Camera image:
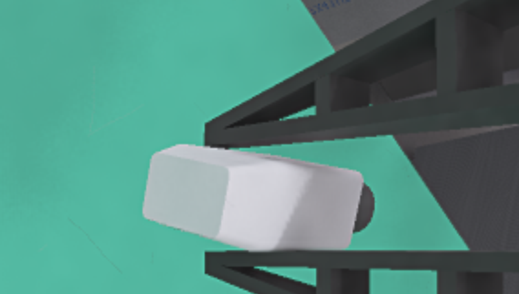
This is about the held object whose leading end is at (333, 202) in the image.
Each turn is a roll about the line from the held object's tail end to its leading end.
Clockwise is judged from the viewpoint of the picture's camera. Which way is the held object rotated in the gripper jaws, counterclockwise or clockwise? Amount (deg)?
clockwise, 13.6°
